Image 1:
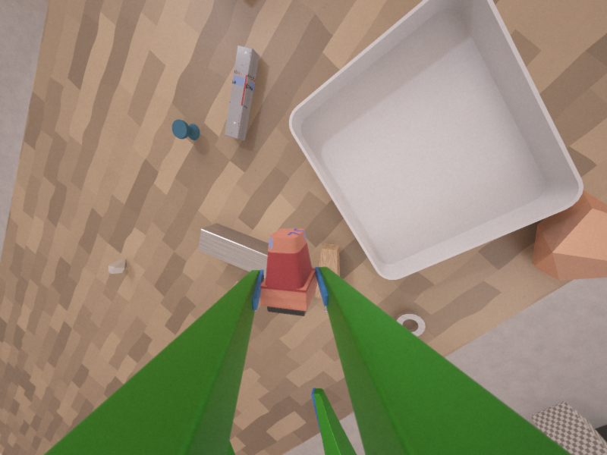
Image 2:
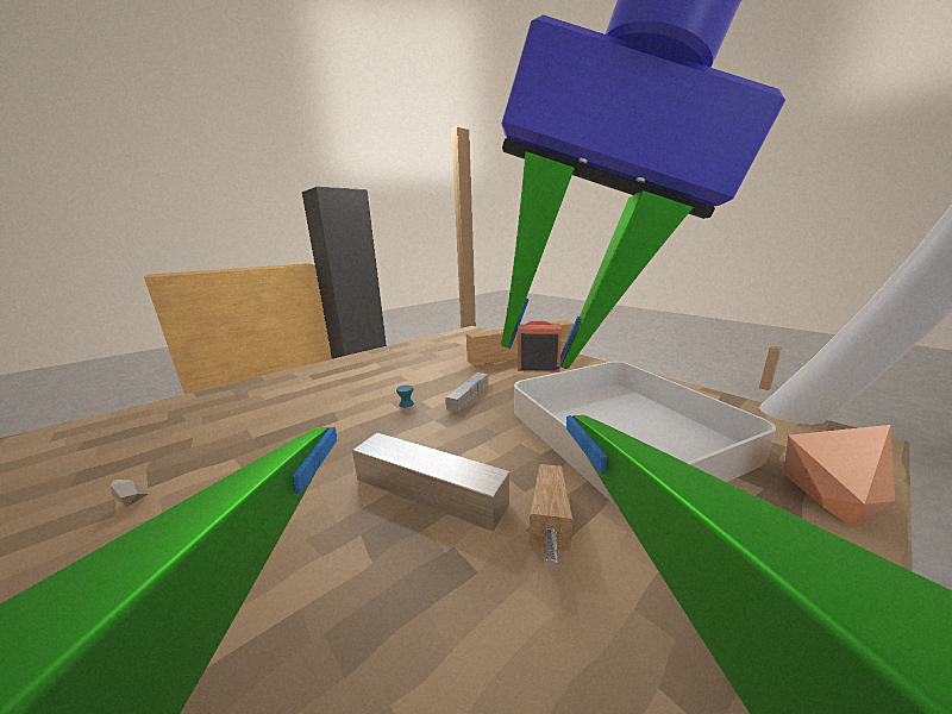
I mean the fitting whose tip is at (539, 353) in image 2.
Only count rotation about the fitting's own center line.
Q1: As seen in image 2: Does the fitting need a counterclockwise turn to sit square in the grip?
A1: No
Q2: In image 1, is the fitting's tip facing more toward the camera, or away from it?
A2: Away
